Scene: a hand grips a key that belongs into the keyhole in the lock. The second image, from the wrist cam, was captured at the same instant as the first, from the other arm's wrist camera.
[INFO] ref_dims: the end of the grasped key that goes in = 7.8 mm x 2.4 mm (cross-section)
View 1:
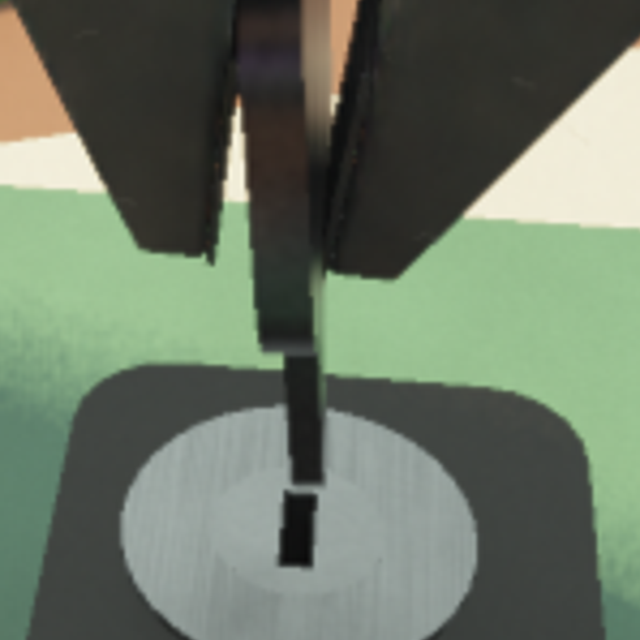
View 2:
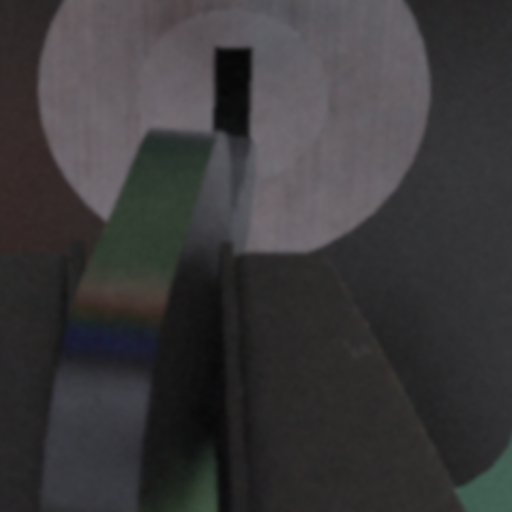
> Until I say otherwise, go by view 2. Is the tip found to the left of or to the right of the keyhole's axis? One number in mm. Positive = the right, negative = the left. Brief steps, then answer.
Tip at (238, 158), keyhole at (232, 98)
Gap along the axis ≈ 7.3 mm
Pushed straight in, it lands at (238, 111)
Its miss has a component of 7.0 px to the right
Scale that way ≈ 13.88 px/mm
Offset = 7.0 / 13.88 = 0.5 mm
=> +0.5
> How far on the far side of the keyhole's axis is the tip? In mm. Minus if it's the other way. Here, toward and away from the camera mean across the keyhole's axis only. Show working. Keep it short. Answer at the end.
View 2: tip at (238, 158), keyhole at (232, 98)
View 1: tip at (311, 476), keyhole at (297, 529)
Let g be the gap along the axis, d the offset away from view 2's camera, and s the offset to the right in view 2
s ≈ 0.5 mm
In view 2 it looks 4.0 mm out along the axis: 0.43 g + 0.9 d - 0.01 s = 4.0
In view 1 it looks 4.1 mm out along the axis: 0.67 g - 0.74 d + 0.03 s = 4.1
Solving: g = 7.2 mm, d = 1.0 mm
=> +1.0
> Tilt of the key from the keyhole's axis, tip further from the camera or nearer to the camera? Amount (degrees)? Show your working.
Tip at (238, 158)
30 mm back along its center line: (165, 425)
If it were straight, that would be at (235, 445)
The difference has a component of 15.2 px nearer to the camera
At about 16.48 px/mm, that's 15.2 / 16.48 = 0.9 mm
Its tail end leans asin(0.9 / 30) = 2° that way, so its tip points further from the camera
=> 2° further
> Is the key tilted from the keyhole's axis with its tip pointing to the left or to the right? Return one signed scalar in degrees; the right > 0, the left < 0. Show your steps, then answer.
Tip at (238, 158)
30 mm back along its center line: (165, 425)
If it were straight, that would be at (235, 445)
The difference has a component of 69.7 px to the left
At about 20.6 px/mm, that's 69.7 / 20.6 = 3.4 mm
Its tail end leans asin(3.4 / 30) = 7° that way, so its tip points to the right
=> +7
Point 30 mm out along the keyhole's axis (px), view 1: (331, 228)
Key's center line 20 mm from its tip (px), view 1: (300, 264)
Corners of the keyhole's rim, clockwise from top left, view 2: (213, 46), (253, 47), (249, 149), (211, 148)
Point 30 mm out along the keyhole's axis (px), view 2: (227, 340)
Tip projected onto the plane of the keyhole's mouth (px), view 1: (303, 539)
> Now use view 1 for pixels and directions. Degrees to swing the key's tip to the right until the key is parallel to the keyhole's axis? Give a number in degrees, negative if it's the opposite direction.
-7
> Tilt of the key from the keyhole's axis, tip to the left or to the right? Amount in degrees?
7° right
